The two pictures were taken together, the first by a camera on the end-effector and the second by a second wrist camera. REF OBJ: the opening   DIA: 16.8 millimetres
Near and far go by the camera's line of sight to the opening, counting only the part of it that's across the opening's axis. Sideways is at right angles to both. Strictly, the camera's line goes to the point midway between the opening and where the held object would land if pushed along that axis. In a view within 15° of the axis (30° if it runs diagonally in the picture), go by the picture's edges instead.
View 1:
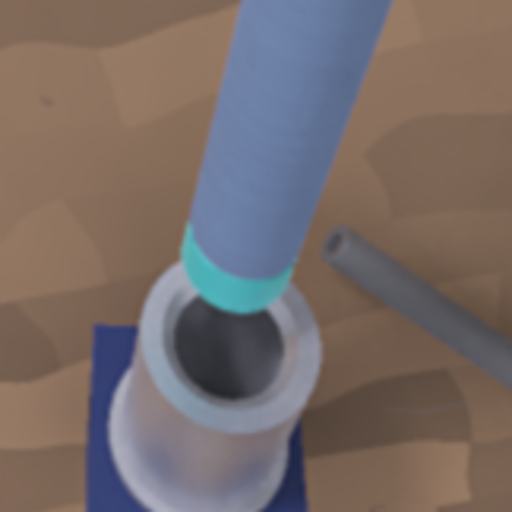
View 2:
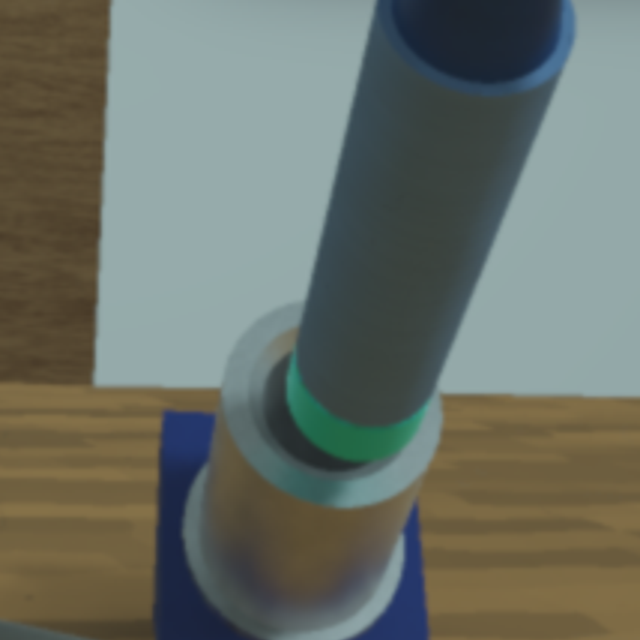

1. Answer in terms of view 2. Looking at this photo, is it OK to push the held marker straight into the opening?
No. Tilt the held marker's rear end 3 deg further from the camera, pivoting on its leading end. Move the held marker 2.5 mm to the left and 5.4 mm further from the camera. Then guide it straight in.
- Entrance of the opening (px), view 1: (230, 338)
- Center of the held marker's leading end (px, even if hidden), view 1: (235, 262)
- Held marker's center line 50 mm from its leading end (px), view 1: (295, 65)
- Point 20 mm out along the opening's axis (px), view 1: (249, 283)
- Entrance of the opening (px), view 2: (331, 399)
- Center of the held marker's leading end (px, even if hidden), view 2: (354, 396)
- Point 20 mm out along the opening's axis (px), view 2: (353, 320)
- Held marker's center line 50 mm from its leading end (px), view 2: (423, 179)
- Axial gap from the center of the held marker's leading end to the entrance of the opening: 13.1 mm
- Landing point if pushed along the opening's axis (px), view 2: (339, 445)
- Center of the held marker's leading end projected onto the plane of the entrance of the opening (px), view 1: (223, 298)
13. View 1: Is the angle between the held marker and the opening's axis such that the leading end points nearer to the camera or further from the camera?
Nearer
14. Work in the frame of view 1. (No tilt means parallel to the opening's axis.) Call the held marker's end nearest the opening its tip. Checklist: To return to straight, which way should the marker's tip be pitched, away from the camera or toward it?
The tip should be pitched 3° away from the camera.
